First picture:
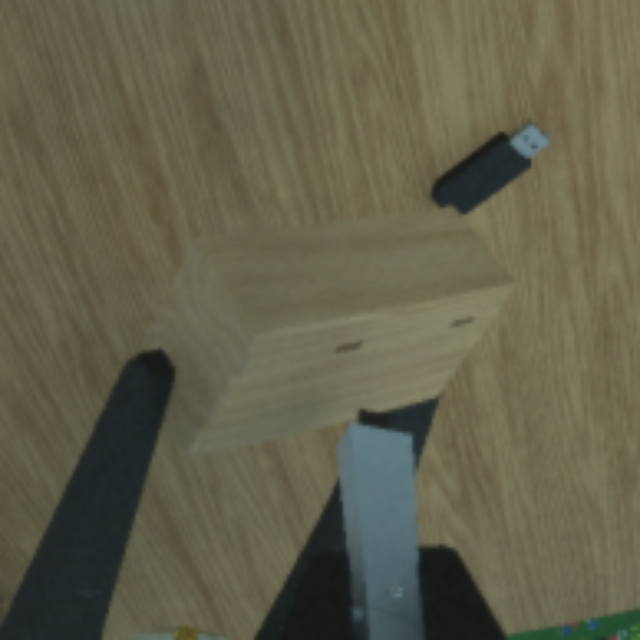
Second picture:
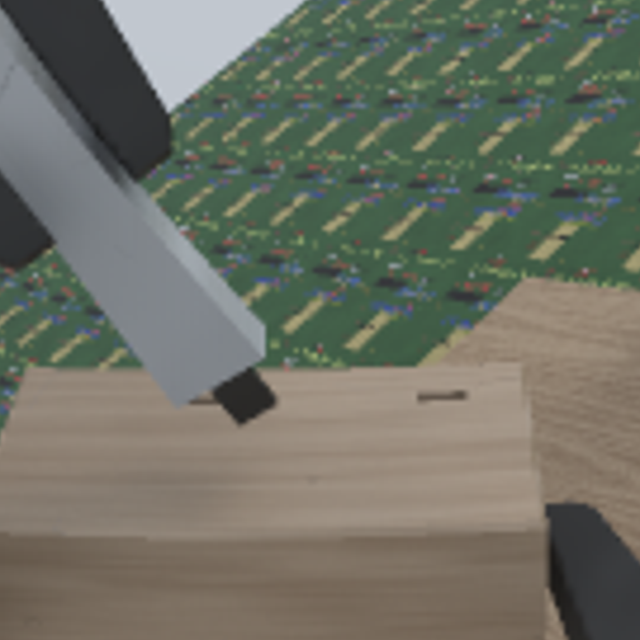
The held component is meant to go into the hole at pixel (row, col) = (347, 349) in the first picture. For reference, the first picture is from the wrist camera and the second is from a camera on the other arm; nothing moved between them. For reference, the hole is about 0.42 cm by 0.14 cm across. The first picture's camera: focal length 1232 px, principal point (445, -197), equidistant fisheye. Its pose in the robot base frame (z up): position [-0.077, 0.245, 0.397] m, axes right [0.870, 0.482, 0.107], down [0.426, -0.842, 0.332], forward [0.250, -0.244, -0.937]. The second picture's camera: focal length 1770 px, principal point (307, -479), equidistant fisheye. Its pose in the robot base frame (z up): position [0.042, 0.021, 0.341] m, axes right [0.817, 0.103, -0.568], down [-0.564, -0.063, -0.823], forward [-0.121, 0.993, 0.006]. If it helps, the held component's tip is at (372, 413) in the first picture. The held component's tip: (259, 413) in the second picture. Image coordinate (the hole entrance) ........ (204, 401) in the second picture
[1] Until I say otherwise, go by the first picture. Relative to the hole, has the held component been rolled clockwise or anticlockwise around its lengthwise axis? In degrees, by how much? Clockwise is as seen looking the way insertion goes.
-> Unclear from this view: somewhere between 3.0° clockwise and 32.0° anticlockwise. I'd look again from closer, or from another side.
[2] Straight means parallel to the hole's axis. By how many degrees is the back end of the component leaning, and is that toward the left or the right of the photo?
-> 21.9°, toward the left.
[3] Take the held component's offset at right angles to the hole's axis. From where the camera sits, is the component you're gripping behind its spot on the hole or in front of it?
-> Behind
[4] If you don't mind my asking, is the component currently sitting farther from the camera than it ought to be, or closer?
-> farther
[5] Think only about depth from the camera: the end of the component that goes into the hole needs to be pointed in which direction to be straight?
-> Toward the camera
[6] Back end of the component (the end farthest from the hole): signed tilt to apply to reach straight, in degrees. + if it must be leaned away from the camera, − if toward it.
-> 24.7°
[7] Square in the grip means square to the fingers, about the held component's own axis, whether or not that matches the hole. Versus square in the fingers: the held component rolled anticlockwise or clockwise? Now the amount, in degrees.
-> Hard to tell from this view: somewhere between 27.0° clockwise and 8.0° anticlockwise. I'd look again from closer, or from another side.
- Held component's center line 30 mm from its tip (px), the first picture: (387, 602)
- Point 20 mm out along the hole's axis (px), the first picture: (439, 470)
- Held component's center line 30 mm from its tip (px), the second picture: (25, 123)
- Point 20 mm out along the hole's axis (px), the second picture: (188, 194)
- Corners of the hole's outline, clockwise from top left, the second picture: (180, 396), (230, 396), (229, 405), (178, 405)
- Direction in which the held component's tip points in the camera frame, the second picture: [0.57, 0.82, 0.00]
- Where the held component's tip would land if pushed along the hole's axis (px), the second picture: (262, 462)
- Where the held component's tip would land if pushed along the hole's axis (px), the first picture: (352, 385)
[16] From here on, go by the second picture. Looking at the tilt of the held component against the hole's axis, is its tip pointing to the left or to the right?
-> Right
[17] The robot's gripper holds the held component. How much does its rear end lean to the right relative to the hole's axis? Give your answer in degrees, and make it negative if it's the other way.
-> -32.0
